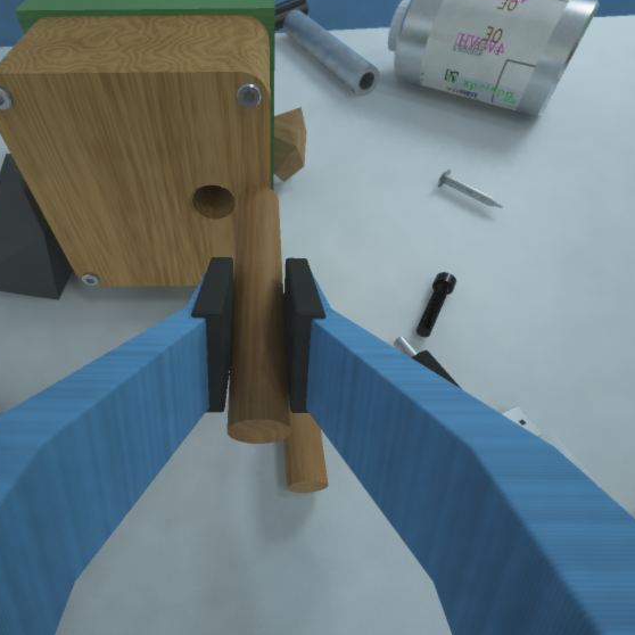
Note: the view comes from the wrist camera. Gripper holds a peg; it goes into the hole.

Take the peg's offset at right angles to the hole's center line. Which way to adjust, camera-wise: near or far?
Far.
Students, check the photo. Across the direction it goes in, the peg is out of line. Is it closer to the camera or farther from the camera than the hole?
Closer
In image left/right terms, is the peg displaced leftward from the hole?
No
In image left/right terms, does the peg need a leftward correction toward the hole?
Yes
